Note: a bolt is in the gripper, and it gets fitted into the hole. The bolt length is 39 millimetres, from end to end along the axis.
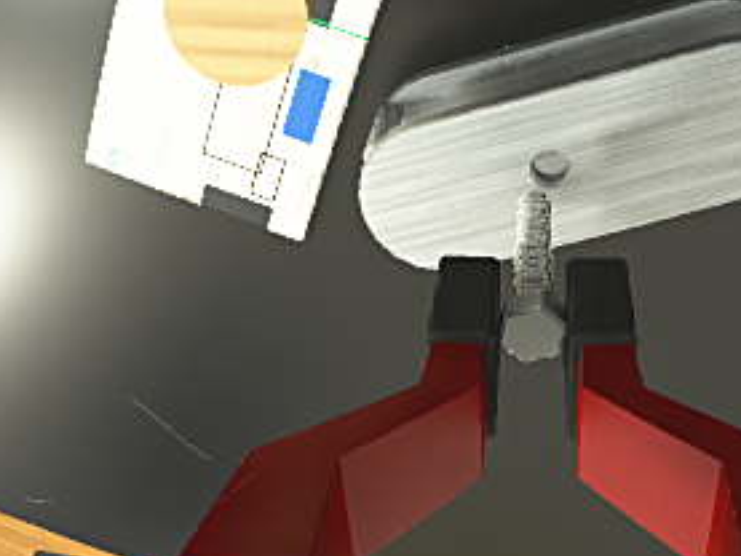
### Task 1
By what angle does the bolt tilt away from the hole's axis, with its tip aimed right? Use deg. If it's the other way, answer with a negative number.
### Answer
0
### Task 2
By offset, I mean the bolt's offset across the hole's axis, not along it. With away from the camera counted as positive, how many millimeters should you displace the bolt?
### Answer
-5.0 mm
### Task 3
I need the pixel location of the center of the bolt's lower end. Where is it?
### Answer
(534, 205)
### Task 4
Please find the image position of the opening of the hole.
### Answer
(551, 169)
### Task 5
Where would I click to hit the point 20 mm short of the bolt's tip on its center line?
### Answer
(533, 265)
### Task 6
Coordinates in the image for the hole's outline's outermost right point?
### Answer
(568, 169)
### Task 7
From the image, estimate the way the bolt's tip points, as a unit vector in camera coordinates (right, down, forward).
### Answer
[0.00, -0.36, 0.93]
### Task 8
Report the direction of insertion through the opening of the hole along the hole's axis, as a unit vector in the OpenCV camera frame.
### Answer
[0.00, -0.36, 0.93]
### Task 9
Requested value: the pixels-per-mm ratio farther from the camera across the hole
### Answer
5.0
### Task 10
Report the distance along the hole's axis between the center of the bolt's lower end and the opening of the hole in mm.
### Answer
4.2 mm
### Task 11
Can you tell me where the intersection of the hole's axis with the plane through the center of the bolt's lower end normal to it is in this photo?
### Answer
(551, 180)
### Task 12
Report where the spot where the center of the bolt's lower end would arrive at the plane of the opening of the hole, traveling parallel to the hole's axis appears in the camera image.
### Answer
(534, 194)
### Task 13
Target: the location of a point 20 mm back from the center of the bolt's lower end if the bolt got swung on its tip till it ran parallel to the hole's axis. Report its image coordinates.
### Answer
(533, 265)
